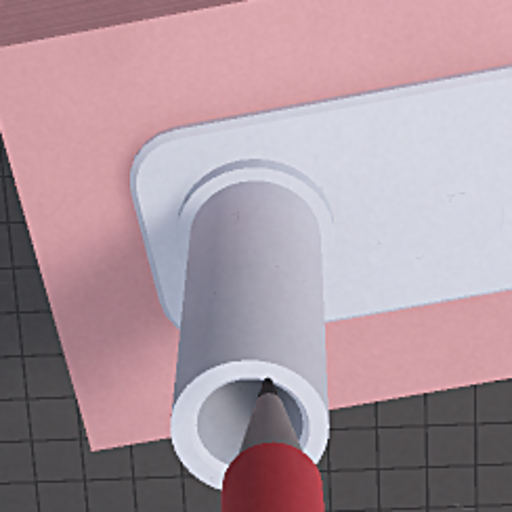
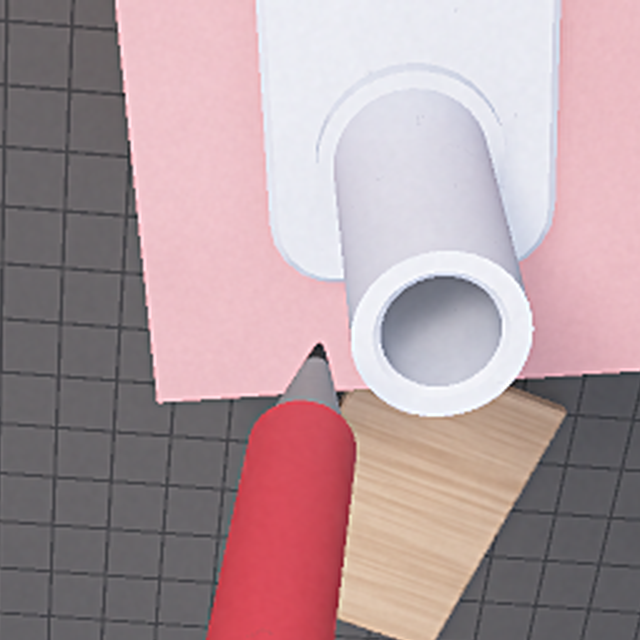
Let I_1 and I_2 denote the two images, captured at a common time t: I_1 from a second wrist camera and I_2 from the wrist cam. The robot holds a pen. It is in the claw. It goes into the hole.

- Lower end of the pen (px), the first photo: (267, 381)
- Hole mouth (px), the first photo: (249, 428)
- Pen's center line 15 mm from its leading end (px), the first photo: (270, 452)
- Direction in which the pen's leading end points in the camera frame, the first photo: [-0.03, -0.21, 0.98]
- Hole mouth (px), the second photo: (441, 335)
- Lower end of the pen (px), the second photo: (319, 347)
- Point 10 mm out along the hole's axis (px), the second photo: (449, 382)
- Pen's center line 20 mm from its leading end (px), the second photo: (303, 442)
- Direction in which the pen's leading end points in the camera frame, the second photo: [0.11, -0.58, 0.80]
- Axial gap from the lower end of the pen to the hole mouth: 10.3 mm
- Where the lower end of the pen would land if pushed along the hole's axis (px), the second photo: (315, 300)
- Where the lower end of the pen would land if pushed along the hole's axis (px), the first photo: (268, 329)
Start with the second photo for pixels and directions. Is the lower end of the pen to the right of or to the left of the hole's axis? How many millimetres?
12.2 mm left
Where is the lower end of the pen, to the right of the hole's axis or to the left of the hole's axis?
Left
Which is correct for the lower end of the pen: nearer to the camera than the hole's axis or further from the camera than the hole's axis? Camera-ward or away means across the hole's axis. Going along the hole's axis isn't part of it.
Nearer
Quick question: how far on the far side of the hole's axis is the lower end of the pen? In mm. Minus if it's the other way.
-6.0
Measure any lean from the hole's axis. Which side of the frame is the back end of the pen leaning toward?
Left
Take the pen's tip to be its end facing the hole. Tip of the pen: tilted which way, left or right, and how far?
6° to the right
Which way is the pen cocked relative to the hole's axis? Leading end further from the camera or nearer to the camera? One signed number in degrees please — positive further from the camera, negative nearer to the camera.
+3
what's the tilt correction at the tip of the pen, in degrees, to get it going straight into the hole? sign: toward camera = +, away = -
+3°
